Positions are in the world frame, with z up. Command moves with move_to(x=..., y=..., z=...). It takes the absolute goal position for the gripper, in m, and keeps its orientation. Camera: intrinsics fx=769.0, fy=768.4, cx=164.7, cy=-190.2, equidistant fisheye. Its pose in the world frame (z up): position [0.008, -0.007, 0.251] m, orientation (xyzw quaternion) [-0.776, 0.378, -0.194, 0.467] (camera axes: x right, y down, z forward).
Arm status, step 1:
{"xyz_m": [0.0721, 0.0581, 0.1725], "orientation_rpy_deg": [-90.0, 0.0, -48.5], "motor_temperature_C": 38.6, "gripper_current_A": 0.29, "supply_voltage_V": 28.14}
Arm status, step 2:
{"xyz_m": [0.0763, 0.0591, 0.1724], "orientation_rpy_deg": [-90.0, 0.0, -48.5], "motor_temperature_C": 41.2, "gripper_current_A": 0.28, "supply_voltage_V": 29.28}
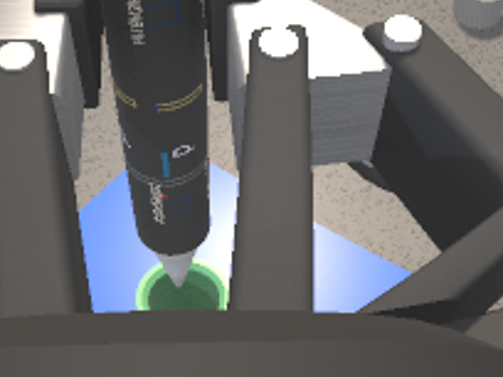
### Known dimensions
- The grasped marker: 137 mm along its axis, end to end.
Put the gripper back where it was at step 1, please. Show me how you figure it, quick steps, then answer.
Now at [0.0763, 0.0591, 0.1724]
Move by [-0.0042, -0.0010, 0.0001]
x: 0.0763 - 0.0042 = 0.0721
y: 0.0591 - 0.0010 = 0.0581
z: 0.1724 + 0.0001 = 0.1725
Answer: move_to(x=0.0721, y=0.0581, z=0.1725)
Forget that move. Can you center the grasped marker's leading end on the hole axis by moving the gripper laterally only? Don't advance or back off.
move_to(x=0.0769, y=0.0584, z=0.1724)
